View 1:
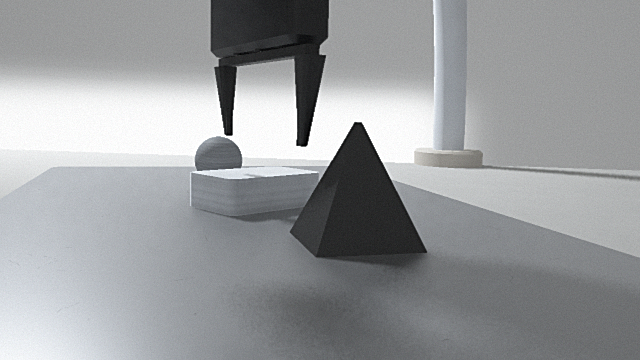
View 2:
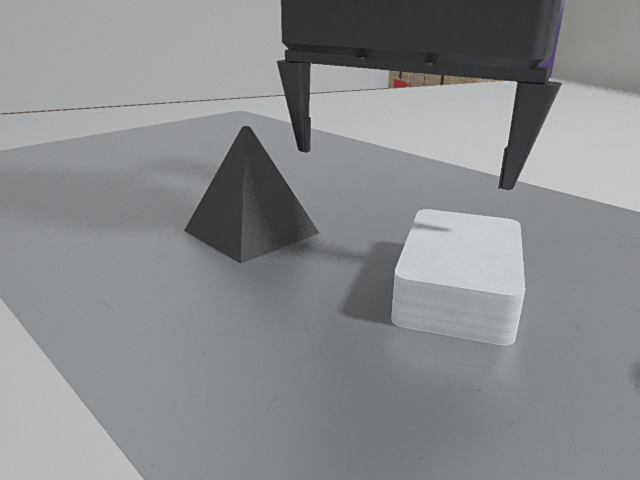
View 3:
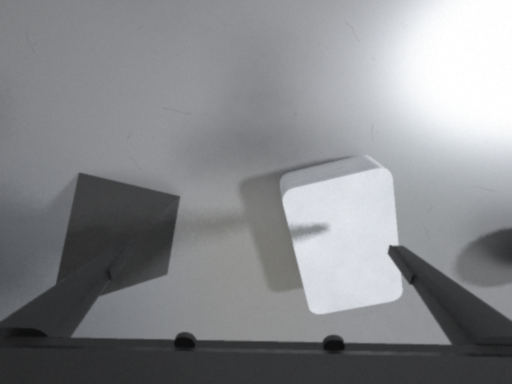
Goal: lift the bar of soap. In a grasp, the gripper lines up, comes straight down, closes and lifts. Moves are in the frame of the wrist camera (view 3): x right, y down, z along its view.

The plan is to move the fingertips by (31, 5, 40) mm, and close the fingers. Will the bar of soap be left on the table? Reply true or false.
false
